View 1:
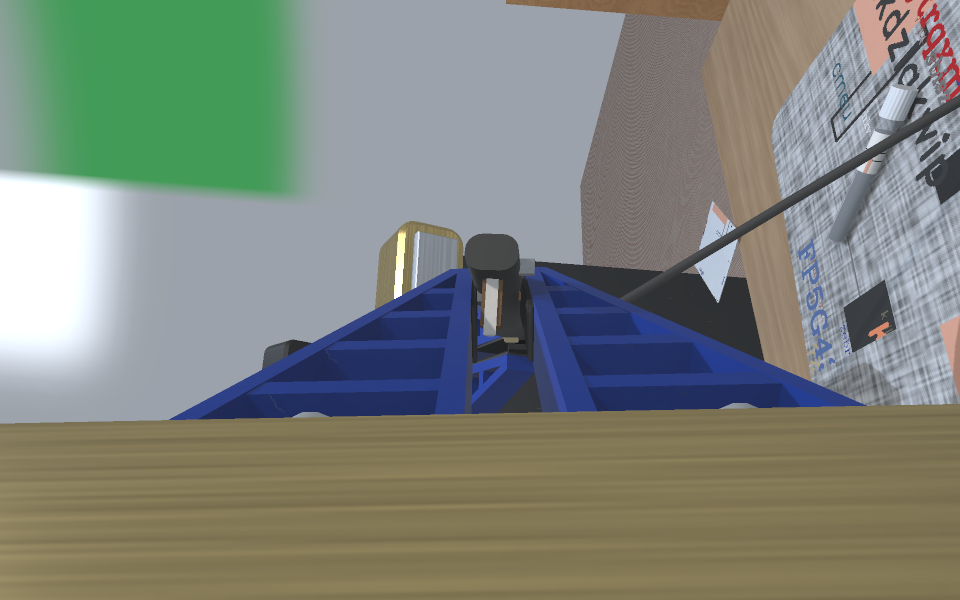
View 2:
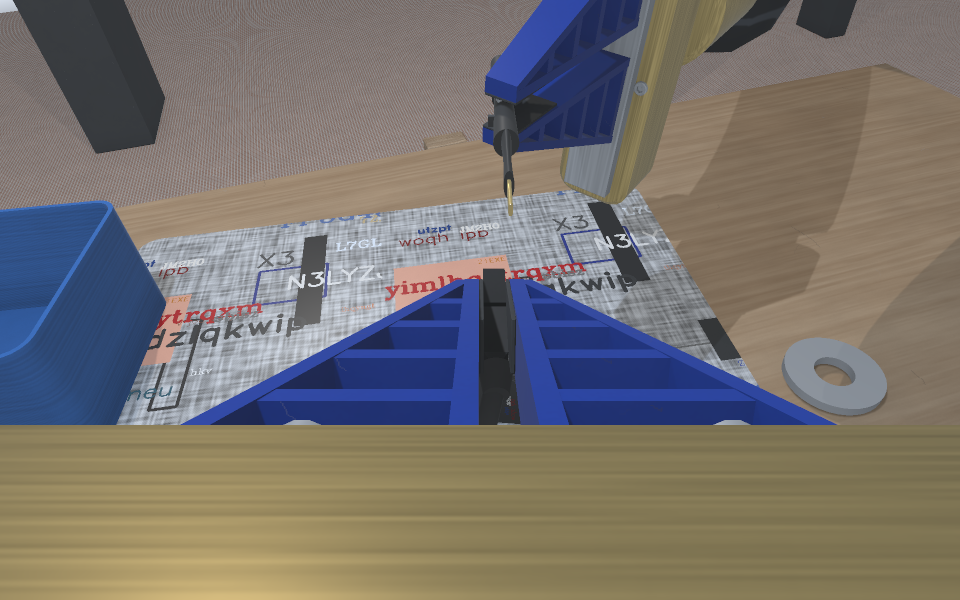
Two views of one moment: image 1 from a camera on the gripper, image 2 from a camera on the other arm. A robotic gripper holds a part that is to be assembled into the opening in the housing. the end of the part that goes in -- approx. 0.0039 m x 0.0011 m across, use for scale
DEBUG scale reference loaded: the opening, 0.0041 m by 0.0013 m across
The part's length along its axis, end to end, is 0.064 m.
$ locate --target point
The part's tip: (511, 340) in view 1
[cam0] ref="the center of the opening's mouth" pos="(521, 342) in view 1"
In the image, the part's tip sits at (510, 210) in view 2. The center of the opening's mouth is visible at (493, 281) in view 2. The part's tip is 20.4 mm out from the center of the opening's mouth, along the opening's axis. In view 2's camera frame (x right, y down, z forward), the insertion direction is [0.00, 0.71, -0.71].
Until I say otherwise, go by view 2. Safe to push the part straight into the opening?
No. Swing the part's rear end 5° away from the viewer, pivoting on its leading end. Roll it 2° anticlockwise, as seen from its rear end. Move the part 4.5 mm to the left and 3.5 mm away from the viewer. Then guide it straight in.
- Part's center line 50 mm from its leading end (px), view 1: (497, 279)
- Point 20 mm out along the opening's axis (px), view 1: (525, 325)
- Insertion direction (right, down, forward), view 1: [0.01, 0.29, 0.96]
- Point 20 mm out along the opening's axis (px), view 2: (492, 223)
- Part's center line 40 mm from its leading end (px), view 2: (504, 113)
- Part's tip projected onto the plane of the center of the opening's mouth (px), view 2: (514, 268)
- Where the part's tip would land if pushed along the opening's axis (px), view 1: (508, 355)

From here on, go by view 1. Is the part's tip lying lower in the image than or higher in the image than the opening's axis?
Lower

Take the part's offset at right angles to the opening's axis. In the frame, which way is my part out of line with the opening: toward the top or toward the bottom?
bottom
